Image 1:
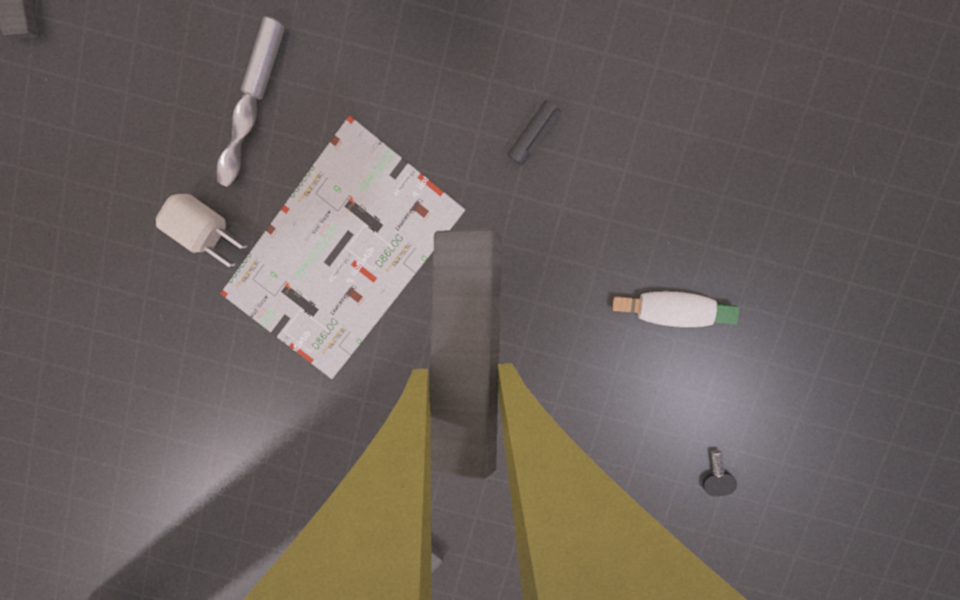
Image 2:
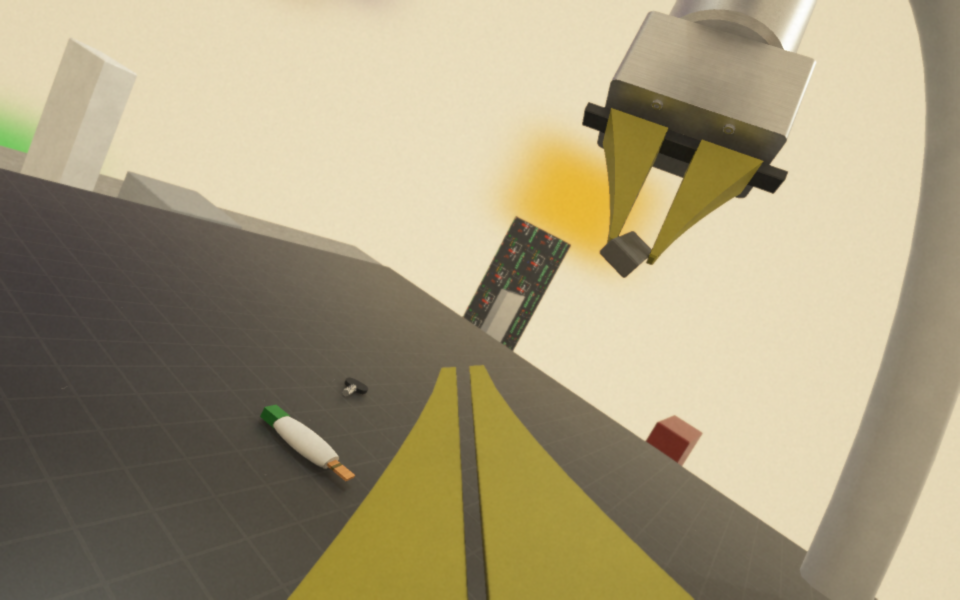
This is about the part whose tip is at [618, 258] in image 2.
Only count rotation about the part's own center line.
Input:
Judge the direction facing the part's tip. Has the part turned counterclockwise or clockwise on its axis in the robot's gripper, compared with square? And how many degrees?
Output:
Clockwise, 23 degrees
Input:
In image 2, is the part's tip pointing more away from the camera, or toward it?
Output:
Toward
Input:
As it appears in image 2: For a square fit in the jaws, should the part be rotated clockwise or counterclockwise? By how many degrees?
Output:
Counterclockwise, 23 degrees
